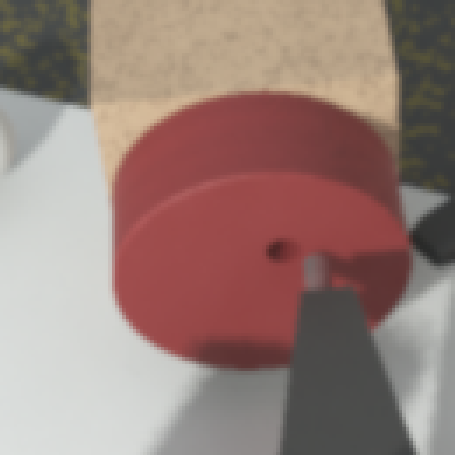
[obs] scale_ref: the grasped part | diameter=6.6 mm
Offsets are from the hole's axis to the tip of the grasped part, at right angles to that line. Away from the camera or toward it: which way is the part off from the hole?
away
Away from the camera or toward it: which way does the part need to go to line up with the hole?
toward
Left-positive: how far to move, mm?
8 mm
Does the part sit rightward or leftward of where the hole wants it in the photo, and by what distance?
Rightward, 8 mm
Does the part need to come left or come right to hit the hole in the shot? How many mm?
Left, 8 mm
